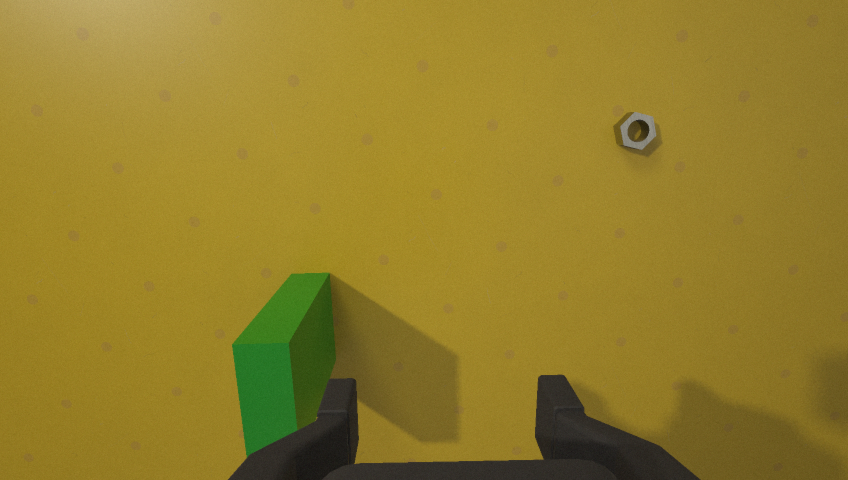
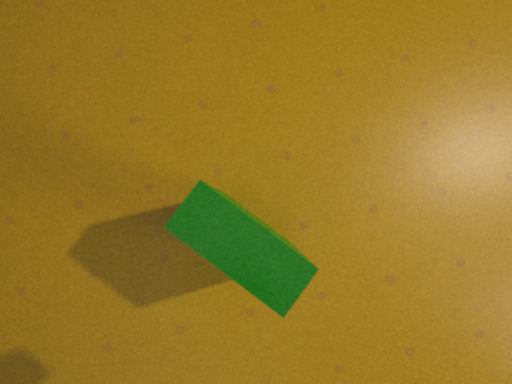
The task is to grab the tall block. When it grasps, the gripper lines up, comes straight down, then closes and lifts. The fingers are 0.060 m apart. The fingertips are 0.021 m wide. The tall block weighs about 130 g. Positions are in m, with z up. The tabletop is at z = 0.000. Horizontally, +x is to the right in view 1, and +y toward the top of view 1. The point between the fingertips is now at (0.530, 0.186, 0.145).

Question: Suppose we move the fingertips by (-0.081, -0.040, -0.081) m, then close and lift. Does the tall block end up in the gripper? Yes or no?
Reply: Yes

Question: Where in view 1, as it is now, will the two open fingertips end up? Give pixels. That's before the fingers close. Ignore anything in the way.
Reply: (221, 388) and (337, 386)

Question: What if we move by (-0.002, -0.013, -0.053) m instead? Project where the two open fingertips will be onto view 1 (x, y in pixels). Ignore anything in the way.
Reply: (367, 367) and (500, 365)

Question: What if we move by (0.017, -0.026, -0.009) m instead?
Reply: (408, 457) and (570, 454)
